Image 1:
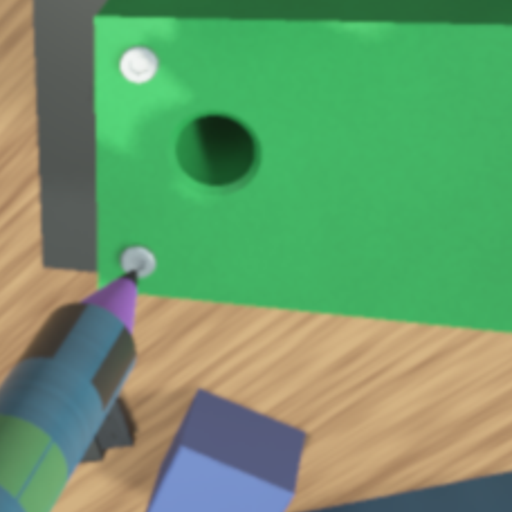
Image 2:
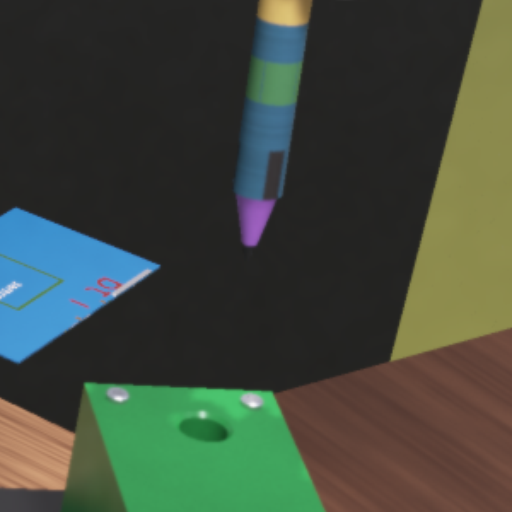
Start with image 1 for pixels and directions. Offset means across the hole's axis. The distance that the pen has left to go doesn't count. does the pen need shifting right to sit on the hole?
yes
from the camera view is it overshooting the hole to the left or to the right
to the left
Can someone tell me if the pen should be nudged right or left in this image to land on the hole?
It should be nudged right.
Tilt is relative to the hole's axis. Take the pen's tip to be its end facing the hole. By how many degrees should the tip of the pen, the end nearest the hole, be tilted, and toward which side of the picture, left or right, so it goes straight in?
5° to the left
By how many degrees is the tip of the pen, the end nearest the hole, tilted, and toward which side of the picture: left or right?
5° to the right
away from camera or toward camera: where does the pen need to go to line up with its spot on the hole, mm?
away from camera, 1 mm
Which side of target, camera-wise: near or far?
Near.
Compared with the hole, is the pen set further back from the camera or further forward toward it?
Further forward
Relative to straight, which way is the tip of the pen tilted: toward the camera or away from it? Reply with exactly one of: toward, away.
toward
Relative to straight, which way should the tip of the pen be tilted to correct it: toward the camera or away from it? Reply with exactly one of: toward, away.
away
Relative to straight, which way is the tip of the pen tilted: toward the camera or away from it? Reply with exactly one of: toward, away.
toward
